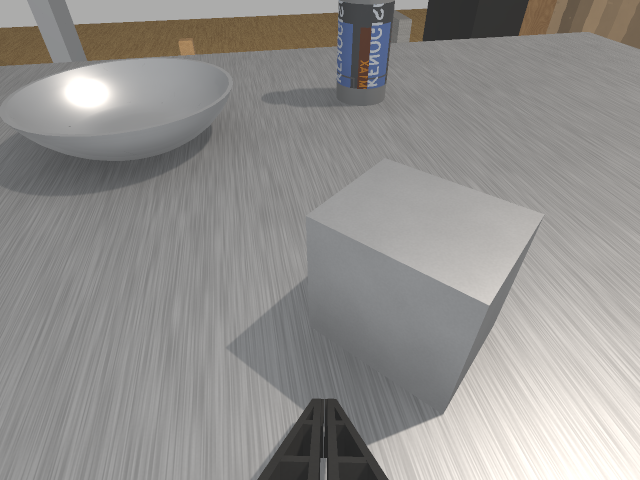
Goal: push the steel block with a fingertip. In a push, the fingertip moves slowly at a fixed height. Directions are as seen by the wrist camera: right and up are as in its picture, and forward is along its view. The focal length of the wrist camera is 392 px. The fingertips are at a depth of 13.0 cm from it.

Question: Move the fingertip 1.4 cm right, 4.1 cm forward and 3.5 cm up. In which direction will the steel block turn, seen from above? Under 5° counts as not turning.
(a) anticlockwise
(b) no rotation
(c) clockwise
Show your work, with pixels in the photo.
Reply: The push goes from (324, 412) to (356, 292).
In the photo, it goes mostly up.
The center of mass is at (412, 277). Projected to the push's height, it's at (404, 312).
The push's line passes left of the center of mass.
Pushing up, left of the center of mass, turns it clockwise.
Answer: c

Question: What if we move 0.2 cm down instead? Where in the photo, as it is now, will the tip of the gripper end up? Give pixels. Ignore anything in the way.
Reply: (324, 418)
